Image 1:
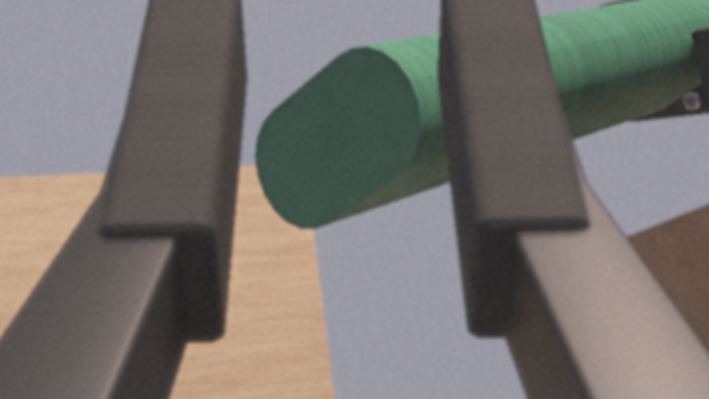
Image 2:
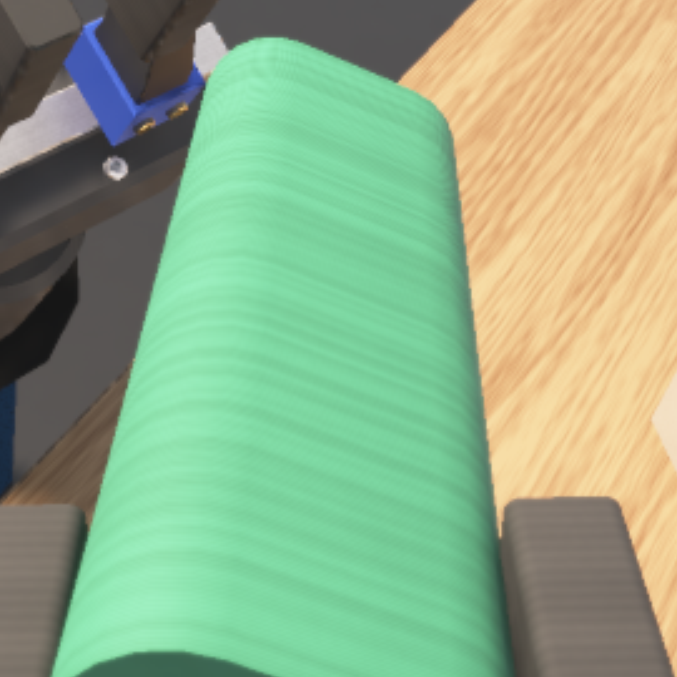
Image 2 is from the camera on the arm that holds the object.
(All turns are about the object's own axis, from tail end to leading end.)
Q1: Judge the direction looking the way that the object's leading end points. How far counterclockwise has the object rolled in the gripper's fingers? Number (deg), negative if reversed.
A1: -23
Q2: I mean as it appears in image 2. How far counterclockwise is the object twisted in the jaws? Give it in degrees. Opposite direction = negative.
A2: -23
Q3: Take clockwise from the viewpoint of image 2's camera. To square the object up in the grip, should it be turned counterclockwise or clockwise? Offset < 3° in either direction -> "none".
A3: Counterclockwise
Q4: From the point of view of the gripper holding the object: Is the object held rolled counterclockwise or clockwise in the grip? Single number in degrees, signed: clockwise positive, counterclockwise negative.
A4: 23
